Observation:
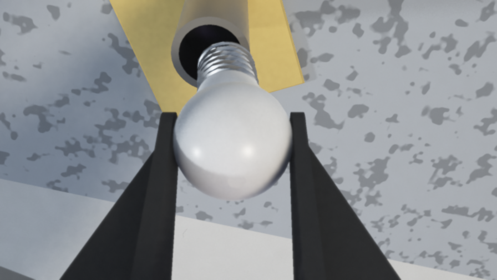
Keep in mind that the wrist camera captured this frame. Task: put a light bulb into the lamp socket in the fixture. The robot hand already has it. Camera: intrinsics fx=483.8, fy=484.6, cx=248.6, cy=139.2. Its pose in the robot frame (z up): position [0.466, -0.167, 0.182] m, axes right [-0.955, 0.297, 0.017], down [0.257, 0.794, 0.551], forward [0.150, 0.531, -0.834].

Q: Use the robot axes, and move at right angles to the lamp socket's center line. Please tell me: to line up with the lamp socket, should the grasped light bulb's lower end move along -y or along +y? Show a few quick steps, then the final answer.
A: Move right ≈ -4.7 mm, along [-0.92, 0.40, 0.00]
Move to the far side ≈ -2.6 mm, along [0.40, 0.92, 0.00]
y: -4.7 × 0.4 + -2.6 × 0.92 = -4.3 mm
Answer: -y
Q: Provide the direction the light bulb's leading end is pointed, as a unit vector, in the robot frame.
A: [0.04, -0.10, -0.99]
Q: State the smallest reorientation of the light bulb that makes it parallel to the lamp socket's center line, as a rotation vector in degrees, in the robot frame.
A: [6, 2, 0]
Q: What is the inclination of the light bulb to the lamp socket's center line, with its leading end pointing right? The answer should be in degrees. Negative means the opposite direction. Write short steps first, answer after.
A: Leading end at (226, 66)
30 mm back along its center line: (231, 128)
If it were straight, that would be at (223, 120)
The difference has a component of 9.3 px right
At about 4.18 px/mm, that's 9.3 / 4.18 = 2.2 mm
Its tail end leans asin(2.2 / 30) = 4° that way, so its leading end points left
Answer: -4
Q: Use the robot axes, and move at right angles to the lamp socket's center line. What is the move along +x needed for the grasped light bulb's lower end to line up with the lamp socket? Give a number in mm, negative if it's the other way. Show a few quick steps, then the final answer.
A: Move right ≈ -4.7 mm, along [-0.92, 0.40, 0.00]
Move to the far side ≈ -2.6 mm, along [0.40, 0.92, 0.00]
x: -4.7 × -0.92 + -2.6 × 0.4 = 3.3 mm
Answer: 3.3
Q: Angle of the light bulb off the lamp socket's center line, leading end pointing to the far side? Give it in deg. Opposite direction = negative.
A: -4
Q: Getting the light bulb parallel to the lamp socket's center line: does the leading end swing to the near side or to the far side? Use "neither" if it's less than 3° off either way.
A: Far side
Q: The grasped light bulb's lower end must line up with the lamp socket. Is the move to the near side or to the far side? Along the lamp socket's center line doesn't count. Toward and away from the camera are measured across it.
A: Near side
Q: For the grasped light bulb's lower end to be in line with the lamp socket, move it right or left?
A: Left
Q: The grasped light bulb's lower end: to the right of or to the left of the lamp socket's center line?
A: Right
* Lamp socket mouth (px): (210, 55)
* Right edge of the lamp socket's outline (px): (242, 58)
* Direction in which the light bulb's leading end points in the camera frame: [-0.08, -0.61, 0.78]
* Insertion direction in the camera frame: [-0.02, -0.55, 0.83]
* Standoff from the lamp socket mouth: 0.9 mm
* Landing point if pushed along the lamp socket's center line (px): (226, 65)
